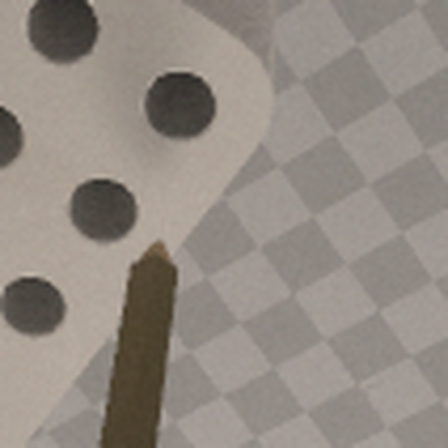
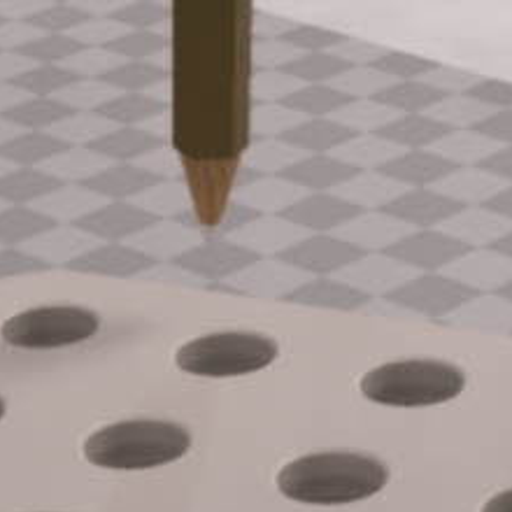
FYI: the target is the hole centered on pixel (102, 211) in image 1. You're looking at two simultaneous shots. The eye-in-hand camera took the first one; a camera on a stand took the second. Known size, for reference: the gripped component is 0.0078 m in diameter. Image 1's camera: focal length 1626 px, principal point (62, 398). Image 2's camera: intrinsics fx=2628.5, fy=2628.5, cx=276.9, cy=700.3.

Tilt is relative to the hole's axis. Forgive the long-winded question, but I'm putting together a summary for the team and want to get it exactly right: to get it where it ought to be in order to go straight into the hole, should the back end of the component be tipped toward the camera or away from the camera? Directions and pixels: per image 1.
Toward

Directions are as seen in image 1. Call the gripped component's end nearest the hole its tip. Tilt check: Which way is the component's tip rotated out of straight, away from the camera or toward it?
The tip is rotated 4° toward the camera.

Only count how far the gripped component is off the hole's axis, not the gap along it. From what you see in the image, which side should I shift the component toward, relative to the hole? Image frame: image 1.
The left

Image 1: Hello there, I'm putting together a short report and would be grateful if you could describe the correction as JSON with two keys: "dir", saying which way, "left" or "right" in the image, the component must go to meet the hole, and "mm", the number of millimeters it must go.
{"dir": "left", "mm": 9}
